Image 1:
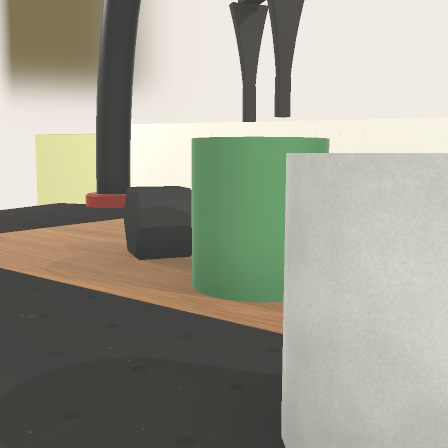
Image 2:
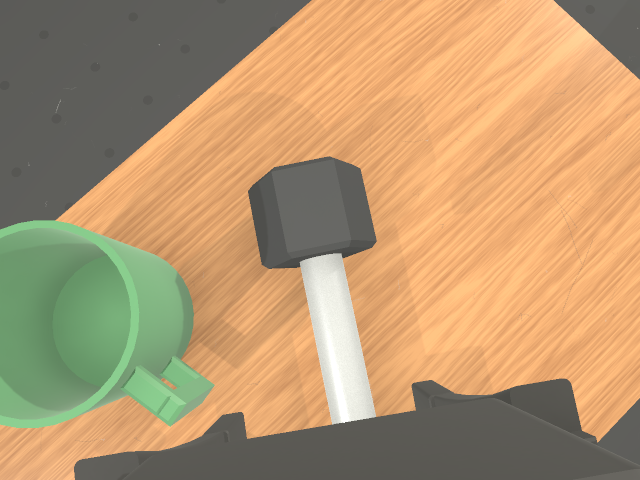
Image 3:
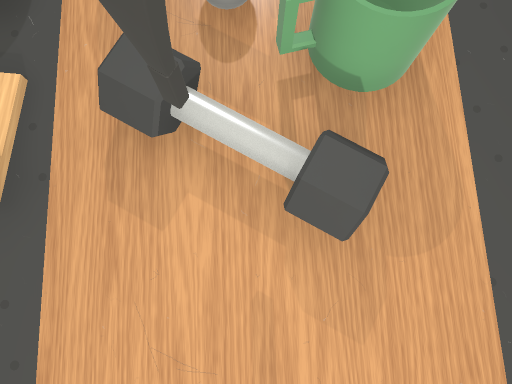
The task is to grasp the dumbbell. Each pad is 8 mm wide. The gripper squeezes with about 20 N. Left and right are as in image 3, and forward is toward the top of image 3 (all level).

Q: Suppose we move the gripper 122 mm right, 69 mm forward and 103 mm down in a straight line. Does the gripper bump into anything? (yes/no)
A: yes
